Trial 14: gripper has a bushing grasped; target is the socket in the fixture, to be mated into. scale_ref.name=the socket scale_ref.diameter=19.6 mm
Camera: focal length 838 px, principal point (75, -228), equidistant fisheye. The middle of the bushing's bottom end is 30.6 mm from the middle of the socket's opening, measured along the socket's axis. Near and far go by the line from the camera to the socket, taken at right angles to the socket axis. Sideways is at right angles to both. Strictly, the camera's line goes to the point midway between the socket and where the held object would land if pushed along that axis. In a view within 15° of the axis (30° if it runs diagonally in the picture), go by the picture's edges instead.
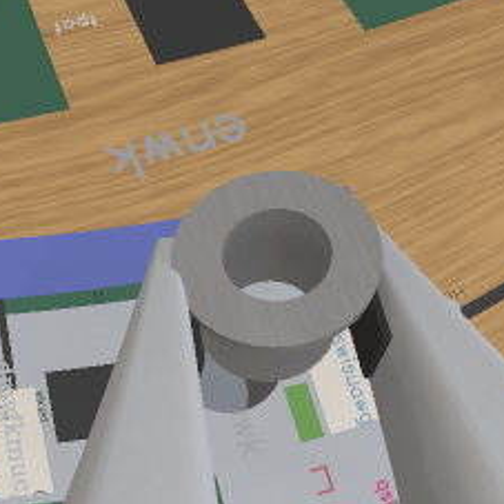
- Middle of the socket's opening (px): (227, 360)
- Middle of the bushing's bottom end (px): (269, 321)
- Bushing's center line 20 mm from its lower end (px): (277, 254)
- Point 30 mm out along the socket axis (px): (275, 299)
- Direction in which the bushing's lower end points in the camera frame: [0.12, 0.89, 0.45]
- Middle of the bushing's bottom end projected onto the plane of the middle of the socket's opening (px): (220, 380)
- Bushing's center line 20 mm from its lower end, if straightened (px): (312, 265)

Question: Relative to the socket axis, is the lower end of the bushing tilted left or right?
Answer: Right

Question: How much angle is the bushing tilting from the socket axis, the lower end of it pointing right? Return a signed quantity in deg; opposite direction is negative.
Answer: 13

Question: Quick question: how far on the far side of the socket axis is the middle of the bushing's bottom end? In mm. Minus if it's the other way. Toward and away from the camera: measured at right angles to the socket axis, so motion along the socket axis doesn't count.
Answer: -3.8

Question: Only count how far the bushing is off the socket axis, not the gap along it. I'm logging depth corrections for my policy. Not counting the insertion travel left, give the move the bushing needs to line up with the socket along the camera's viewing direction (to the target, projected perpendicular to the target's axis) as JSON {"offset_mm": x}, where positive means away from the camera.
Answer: {"offset_mm": 3.8}
